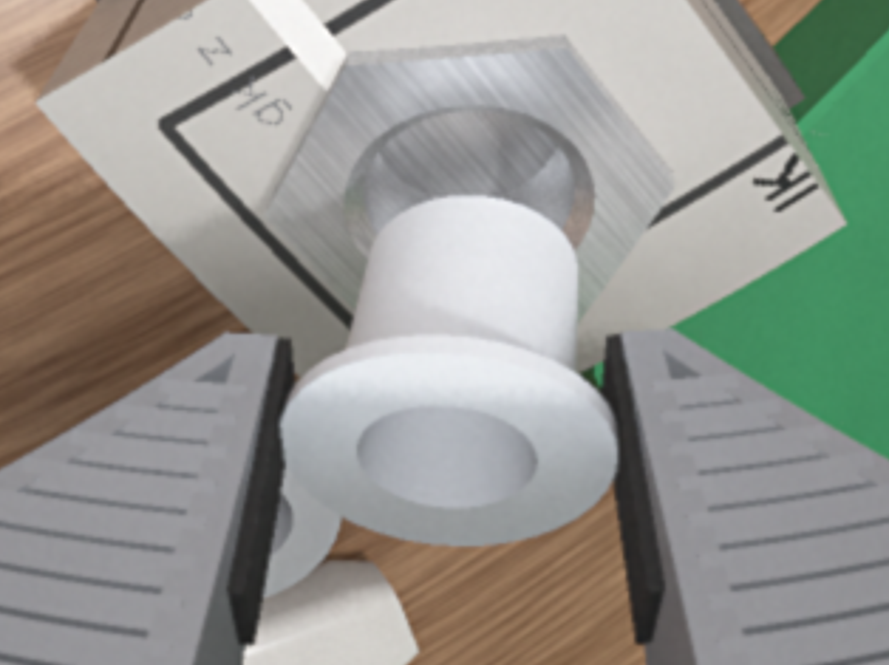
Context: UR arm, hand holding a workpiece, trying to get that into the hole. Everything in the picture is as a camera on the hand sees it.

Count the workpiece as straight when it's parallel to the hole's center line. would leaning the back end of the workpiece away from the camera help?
no
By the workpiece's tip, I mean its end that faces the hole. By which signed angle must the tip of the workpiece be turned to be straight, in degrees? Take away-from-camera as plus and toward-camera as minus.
+3°
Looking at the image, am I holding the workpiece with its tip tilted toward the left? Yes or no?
No
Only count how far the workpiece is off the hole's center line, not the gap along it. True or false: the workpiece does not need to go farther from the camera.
True
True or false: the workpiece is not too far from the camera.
False
